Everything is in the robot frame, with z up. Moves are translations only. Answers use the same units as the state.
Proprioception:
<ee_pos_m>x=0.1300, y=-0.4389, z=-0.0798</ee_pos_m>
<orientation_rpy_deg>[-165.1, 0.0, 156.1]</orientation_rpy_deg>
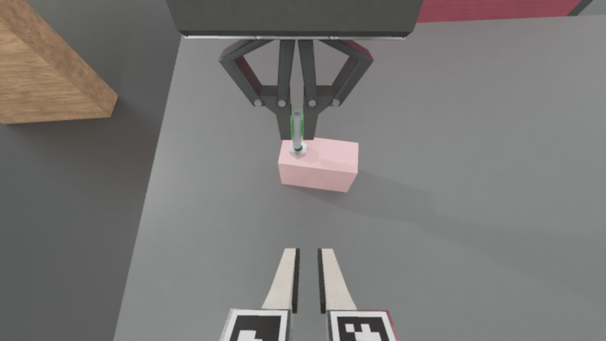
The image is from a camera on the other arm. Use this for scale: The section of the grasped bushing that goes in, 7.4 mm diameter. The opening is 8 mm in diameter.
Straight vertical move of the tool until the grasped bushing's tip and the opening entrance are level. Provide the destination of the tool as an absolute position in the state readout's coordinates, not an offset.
x=0.1300, y=-0.4389, z=-0.0865
